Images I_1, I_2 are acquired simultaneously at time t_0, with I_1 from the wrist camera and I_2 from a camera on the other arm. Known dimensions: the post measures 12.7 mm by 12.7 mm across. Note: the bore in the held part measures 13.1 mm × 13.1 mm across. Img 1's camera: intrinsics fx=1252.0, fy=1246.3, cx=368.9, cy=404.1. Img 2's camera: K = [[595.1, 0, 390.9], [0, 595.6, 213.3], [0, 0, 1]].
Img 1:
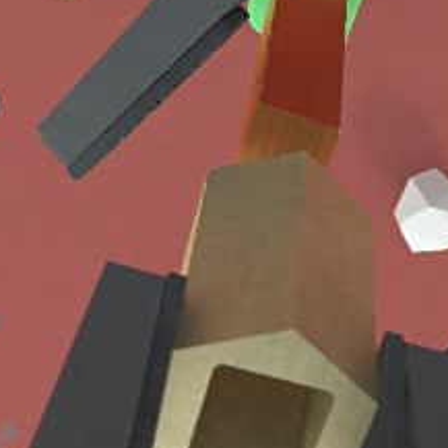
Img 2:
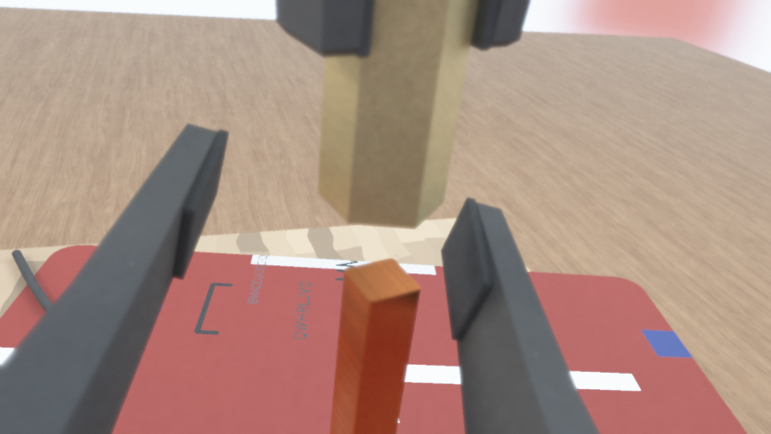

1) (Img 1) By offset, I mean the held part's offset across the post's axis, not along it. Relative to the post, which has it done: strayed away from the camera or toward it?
away
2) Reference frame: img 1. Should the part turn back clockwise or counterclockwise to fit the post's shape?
clockwise
